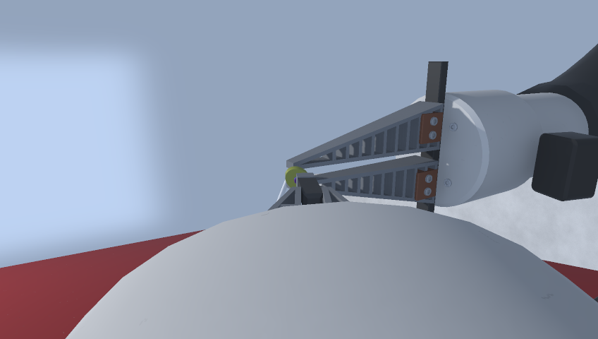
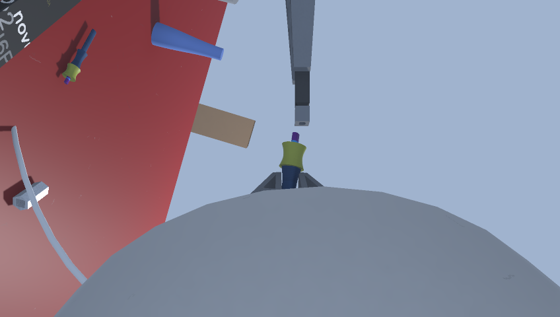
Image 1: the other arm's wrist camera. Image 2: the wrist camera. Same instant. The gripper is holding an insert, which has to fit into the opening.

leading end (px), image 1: x=298, y=182
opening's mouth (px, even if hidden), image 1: x=304, y=179
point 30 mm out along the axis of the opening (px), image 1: x=297, y=162
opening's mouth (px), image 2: x=302, y=123
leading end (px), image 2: x=296, y=133
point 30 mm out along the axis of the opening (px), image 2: x=302, y=197
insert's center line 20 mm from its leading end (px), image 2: x=289, y=181
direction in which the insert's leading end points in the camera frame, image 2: [0.13, -0.96, 0.24]
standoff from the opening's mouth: 4 mm
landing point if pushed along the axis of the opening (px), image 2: x=296, y=125
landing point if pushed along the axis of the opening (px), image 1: x=299, y=184
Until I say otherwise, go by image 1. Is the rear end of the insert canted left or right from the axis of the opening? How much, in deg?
right, 0.5°
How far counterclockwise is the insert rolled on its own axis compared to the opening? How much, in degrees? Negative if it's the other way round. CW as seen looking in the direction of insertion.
26.7
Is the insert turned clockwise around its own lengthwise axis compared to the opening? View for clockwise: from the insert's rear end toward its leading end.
no
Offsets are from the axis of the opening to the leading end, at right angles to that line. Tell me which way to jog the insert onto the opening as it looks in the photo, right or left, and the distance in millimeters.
Right, 3 millimeters
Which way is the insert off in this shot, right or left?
It's off to the left.
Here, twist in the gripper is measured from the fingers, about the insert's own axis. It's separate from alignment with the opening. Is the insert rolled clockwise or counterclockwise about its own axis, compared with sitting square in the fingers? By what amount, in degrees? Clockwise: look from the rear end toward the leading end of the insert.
counterclockwise, 26.5°
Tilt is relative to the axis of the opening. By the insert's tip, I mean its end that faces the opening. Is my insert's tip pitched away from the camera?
No.
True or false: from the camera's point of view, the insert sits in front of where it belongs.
False
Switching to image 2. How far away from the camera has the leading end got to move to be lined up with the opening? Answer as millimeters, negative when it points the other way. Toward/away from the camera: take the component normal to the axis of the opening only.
-2
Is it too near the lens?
No
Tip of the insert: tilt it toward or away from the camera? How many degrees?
Toward, 3.5°
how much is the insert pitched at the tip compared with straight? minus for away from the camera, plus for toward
-3.5°
